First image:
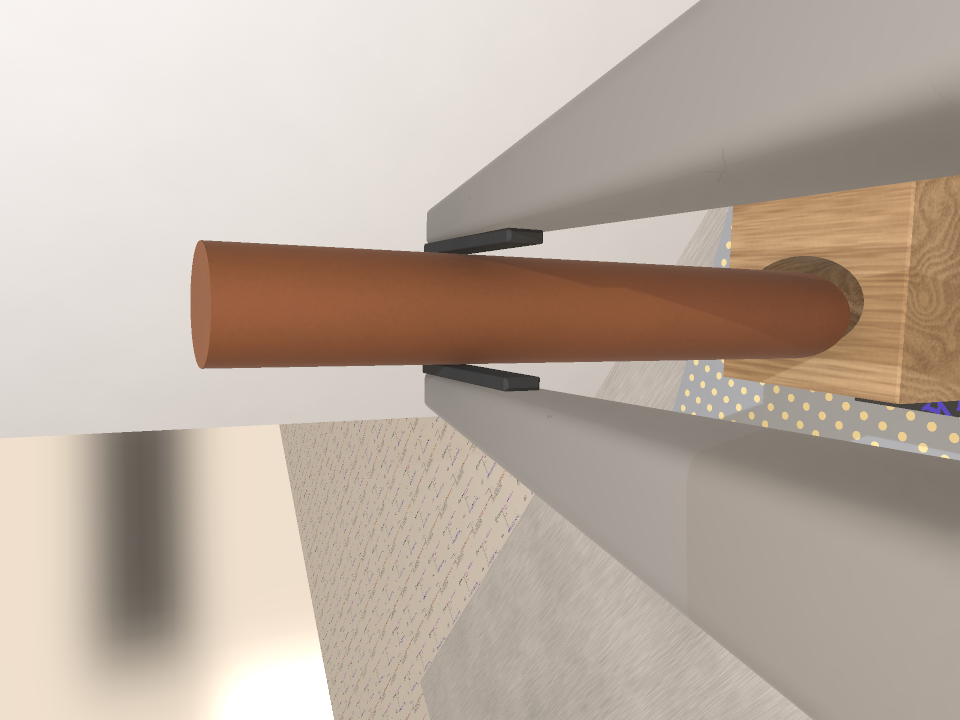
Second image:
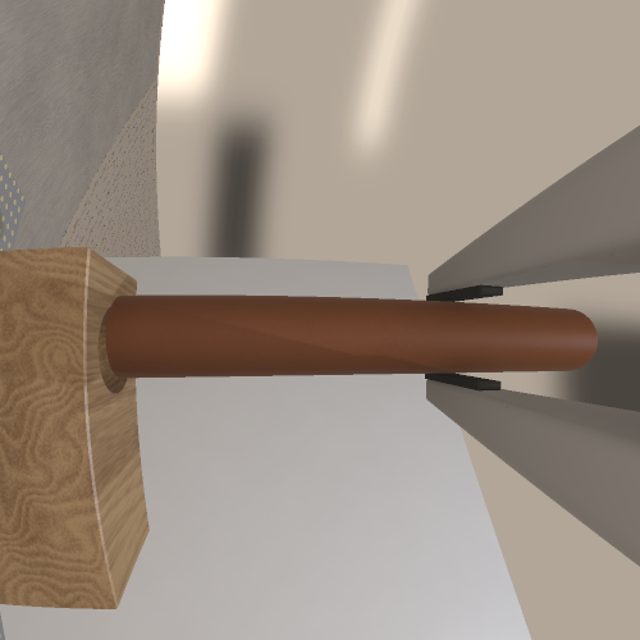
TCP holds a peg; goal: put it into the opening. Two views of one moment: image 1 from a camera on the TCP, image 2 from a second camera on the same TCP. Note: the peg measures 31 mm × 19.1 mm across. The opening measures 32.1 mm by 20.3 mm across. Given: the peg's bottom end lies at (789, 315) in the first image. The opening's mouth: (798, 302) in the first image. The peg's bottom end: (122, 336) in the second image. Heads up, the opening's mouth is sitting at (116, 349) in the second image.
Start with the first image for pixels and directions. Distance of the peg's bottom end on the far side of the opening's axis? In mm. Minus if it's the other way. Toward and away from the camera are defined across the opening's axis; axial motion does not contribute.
1.4
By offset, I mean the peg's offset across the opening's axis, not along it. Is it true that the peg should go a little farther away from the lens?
No
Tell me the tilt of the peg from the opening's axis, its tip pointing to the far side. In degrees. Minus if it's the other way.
0.0
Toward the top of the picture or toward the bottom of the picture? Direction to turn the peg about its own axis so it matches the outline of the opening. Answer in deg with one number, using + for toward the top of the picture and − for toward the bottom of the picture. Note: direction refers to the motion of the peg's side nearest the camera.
-1.5
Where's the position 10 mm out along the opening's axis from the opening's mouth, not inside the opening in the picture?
(765, 301)
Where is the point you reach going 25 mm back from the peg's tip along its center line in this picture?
(702, 313)
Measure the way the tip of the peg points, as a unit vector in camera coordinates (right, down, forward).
[0.90, -0.01, 0.44]
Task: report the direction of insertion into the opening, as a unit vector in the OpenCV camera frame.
[0.90, -0.01, 0.44]
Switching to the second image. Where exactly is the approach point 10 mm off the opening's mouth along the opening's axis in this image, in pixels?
(156, 348)
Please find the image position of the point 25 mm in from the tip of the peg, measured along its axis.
(222, 335)
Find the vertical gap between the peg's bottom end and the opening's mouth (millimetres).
1.1
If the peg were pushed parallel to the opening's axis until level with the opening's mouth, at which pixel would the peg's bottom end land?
(118, 336)
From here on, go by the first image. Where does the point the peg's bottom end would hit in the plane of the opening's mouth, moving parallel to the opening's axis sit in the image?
(792, 315)
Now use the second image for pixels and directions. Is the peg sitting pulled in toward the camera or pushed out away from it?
Pushed out away from the camera, 1.4 mm.
